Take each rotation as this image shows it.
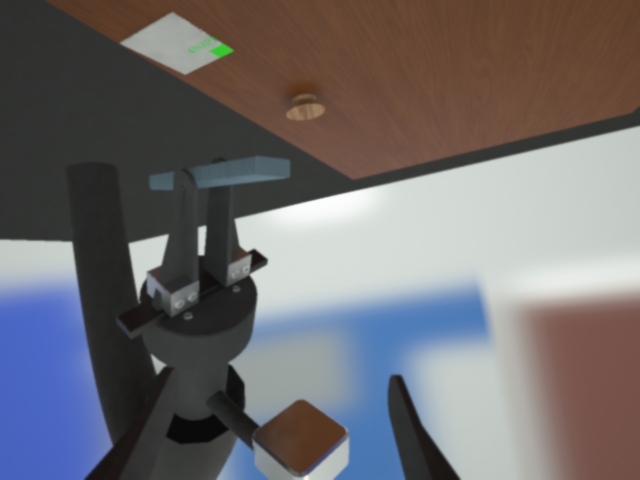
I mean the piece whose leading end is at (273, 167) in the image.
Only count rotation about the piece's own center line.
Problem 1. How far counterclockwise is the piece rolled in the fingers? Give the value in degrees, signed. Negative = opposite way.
-19
